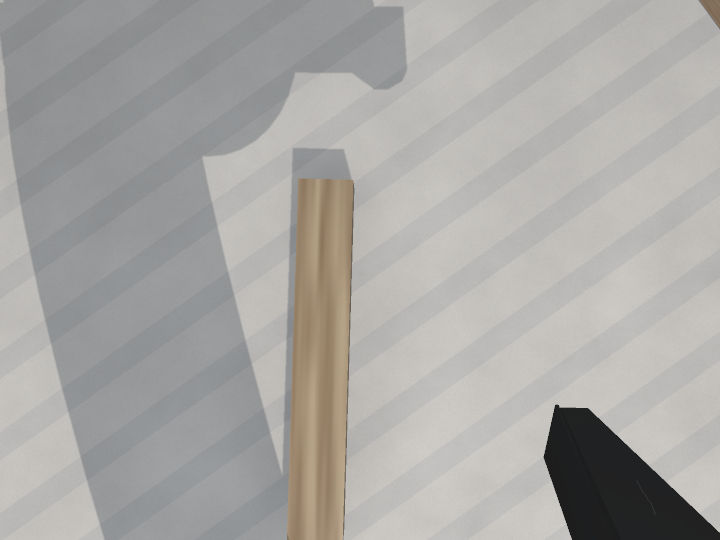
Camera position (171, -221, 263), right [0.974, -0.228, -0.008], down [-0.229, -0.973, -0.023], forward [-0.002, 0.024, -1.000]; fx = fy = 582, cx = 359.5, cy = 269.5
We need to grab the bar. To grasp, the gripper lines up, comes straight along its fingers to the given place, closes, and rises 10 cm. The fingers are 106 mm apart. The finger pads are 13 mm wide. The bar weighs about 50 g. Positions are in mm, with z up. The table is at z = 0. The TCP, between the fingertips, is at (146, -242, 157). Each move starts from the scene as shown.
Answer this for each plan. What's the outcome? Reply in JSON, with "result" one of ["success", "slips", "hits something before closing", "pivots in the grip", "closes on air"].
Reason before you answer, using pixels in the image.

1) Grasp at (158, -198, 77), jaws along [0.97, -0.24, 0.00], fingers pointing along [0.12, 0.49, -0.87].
Open fingertips: (140, 219) and (471, 223)
Their height above the table: 77 mm
Way in: clear.
Between the pads: nothing. They close 58 mm short of it.
Answer: {"result": "closes on air"}

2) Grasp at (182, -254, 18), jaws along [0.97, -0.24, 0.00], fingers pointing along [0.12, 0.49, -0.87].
Open fingertips: (280, 351) and (533, 353)
Their height above the table: 18 mm
Way in: clear.
The fingers overlap it by 10 mm from their tips.
Width at the pads: 22 mm
Once gripped, the pads press on it head-on.
Weight: about 50 g
Center of mass: (322, 359)
The pads can hold that.
Answer: {"result": "success"}
